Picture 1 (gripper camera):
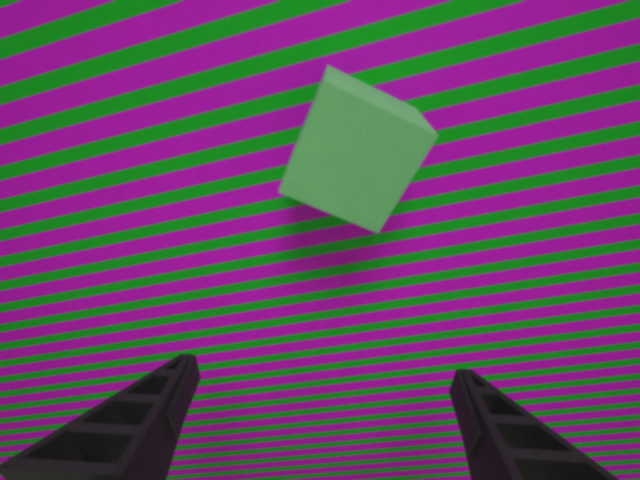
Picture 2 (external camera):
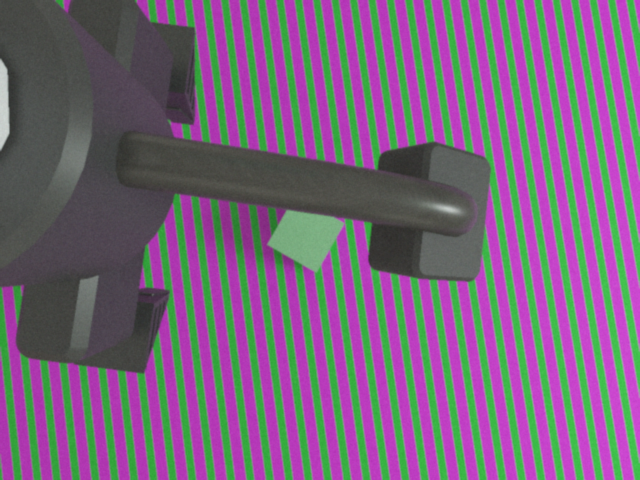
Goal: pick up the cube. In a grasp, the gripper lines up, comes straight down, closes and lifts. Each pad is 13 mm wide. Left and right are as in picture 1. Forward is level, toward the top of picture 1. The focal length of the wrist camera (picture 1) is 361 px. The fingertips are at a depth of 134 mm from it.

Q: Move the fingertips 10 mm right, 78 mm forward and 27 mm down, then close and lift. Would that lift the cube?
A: Yes
